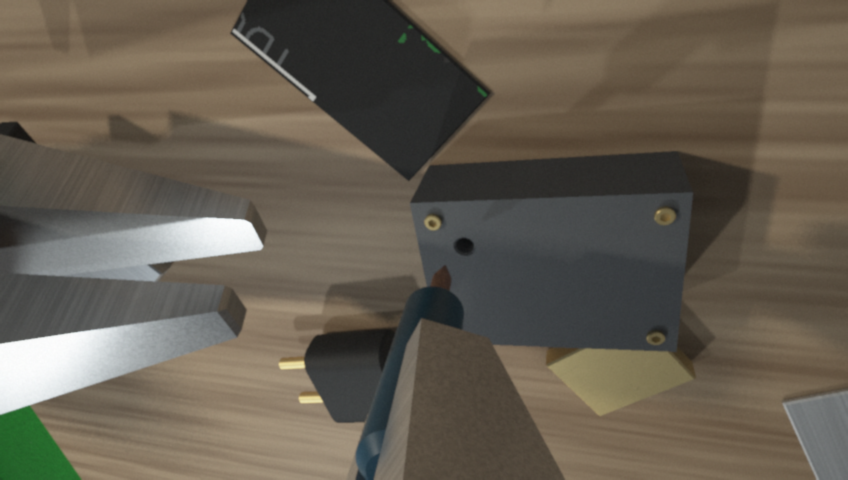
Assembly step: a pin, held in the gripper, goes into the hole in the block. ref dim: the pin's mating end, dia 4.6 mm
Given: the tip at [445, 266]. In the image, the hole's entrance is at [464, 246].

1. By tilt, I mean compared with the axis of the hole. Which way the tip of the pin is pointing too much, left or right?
It points too much to the left.
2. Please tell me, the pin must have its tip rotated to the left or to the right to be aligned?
To the right.
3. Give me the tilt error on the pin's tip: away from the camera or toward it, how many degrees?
Away from the camera, 10°
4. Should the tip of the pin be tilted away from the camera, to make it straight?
No
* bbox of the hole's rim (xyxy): [455, 238, 473, 254]
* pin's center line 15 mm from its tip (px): [437, 297]
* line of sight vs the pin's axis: 28°
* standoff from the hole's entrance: 11.3 mm
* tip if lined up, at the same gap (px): [456, 271]
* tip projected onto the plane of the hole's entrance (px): [453, 241]
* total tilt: 10°
